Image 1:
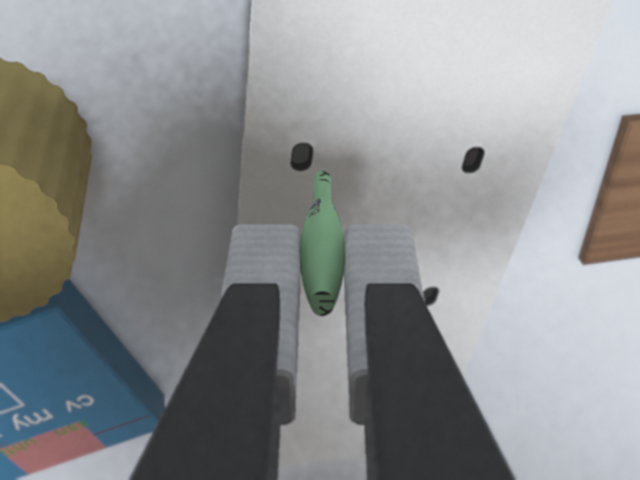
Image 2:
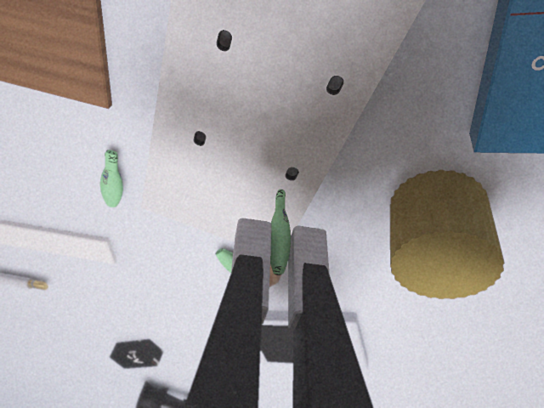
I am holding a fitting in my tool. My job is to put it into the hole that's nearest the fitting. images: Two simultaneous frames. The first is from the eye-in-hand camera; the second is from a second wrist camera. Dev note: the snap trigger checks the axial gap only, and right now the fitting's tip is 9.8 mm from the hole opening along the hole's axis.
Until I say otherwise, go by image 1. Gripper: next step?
Swing the fitting's back end 9° right and 4° farther from the camera, pivoting on its tip. Turn it 7° clockwise, as seen from its back end. Move the fitting 2.4 mm left and 0.7 mm farther from the camera. Then guide it straight in.

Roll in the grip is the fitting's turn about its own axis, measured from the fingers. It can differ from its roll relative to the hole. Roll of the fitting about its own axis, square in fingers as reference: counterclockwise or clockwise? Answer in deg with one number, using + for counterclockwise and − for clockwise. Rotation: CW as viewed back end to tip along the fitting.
0
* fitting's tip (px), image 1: [322, 180]
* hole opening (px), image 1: [301, 157]
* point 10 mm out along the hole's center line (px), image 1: [310, 187]
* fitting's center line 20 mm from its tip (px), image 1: [322, 252]
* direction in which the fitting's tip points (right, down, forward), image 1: [0.00, -0.62, 0.79]
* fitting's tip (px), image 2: [280, 193]
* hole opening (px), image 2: [291, 173]
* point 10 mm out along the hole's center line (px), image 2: [287, 192]
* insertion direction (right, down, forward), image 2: [0.20, -0.67, 0.71]
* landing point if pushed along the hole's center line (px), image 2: [285, 174]
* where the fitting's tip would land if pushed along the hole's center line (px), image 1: [313, 150]

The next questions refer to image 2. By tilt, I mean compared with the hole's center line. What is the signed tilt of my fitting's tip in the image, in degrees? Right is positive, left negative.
-10°
